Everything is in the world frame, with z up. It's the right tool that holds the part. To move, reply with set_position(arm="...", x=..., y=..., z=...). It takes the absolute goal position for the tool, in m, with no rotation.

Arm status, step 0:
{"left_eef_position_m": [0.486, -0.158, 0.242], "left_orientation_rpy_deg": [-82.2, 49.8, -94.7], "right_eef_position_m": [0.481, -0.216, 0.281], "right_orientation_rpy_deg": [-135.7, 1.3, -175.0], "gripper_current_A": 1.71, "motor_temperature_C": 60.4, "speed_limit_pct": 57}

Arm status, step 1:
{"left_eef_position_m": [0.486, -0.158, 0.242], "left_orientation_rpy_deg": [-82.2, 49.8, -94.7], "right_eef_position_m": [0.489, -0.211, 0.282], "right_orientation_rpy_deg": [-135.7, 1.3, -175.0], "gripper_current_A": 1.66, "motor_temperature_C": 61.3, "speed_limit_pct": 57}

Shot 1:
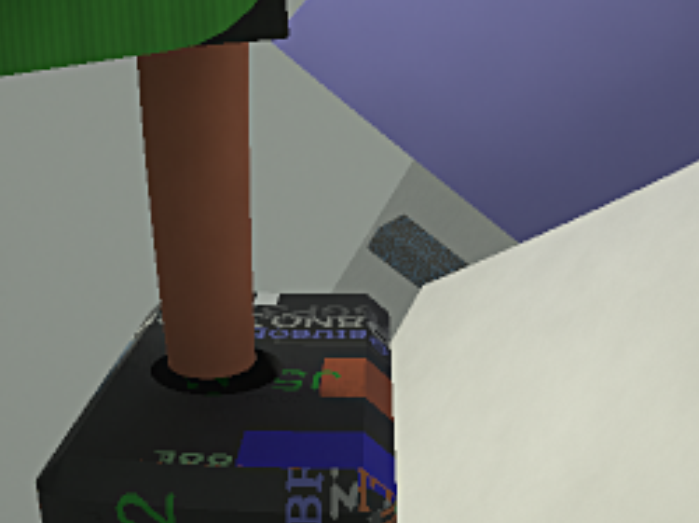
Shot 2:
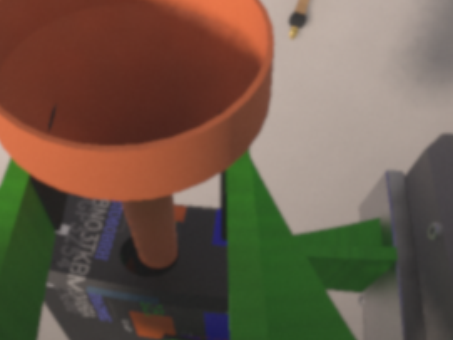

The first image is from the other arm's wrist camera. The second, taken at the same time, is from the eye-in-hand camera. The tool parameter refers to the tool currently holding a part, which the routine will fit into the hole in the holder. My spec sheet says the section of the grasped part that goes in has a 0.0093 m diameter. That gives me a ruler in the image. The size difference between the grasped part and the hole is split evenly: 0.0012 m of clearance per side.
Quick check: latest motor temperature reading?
61.3 C

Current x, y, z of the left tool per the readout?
[0.486, -0.158, 0.242]
